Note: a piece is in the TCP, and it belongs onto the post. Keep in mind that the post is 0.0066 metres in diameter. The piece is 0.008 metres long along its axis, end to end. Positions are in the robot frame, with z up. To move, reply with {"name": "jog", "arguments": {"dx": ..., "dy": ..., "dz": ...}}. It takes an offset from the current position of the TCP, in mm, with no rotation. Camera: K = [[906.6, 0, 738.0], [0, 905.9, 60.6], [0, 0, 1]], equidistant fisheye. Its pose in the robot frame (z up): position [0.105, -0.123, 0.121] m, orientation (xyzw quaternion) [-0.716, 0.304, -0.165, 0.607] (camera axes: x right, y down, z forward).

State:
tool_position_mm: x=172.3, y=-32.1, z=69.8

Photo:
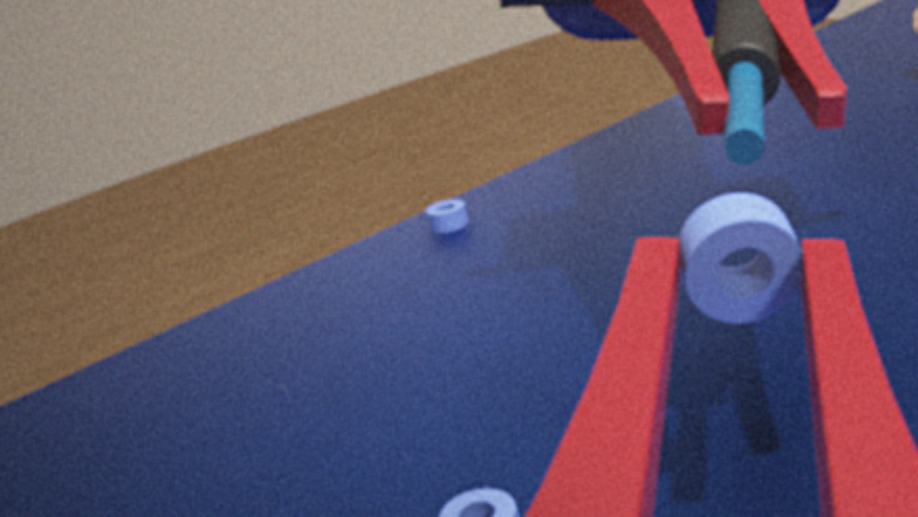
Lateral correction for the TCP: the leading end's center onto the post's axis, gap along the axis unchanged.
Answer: {"name": "jog", "arguments": {"dx": 1.1, "dy": -1.4, "dz": 3.0}}

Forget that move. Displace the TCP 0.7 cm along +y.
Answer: {"name": "jog", "arguments": {"dx": 0.0, "dy": 7.0, "dz": 0.0}}
